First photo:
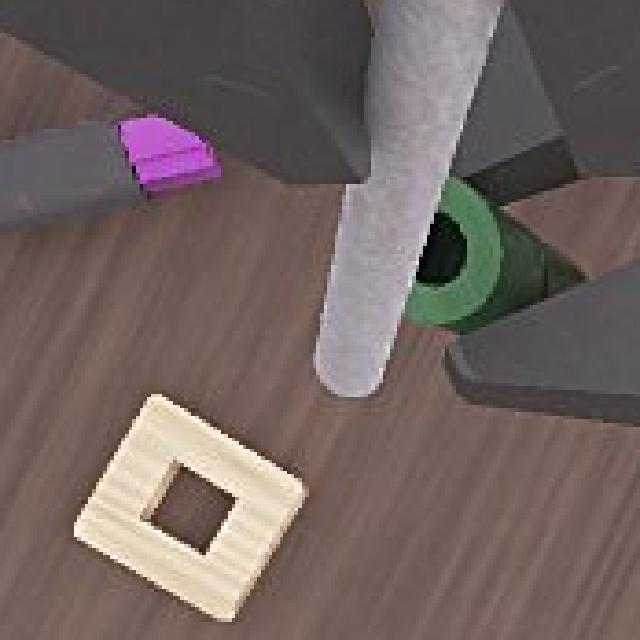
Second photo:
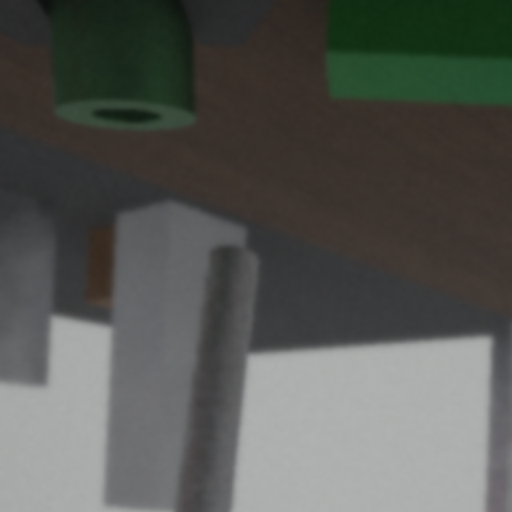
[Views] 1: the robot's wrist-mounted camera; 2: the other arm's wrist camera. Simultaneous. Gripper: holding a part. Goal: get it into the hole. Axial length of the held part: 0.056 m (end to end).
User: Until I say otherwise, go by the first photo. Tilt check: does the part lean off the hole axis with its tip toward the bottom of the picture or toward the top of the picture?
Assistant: Down

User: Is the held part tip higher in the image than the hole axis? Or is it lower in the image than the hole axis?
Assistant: Lower

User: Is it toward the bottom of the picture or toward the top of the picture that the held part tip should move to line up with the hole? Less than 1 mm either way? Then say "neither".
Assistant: Up

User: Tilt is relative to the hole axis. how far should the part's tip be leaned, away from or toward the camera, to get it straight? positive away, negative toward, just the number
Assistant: -20°

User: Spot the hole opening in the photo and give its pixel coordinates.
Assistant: (430, 247)

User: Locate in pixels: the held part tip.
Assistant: (348, 365)

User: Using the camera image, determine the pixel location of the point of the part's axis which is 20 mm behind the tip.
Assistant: (375, 260)

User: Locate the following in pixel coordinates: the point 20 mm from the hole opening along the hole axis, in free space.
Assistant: (343, 202)

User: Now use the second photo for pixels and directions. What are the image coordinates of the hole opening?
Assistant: (126, 116)

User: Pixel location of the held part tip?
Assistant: (233, 258)

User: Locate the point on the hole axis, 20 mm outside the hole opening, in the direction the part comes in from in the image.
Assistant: (138, 349)

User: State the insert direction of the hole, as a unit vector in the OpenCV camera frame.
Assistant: [0.00, -0.98, -0.18]

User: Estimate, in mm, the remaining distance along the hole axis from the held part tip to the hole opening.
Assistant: 12 mm

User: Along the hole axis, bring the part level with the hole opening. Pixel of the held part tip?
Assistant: (229, 133)

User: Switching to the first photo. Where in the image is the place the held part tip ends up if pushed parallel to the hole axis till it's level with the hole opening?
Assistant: (398, 376)
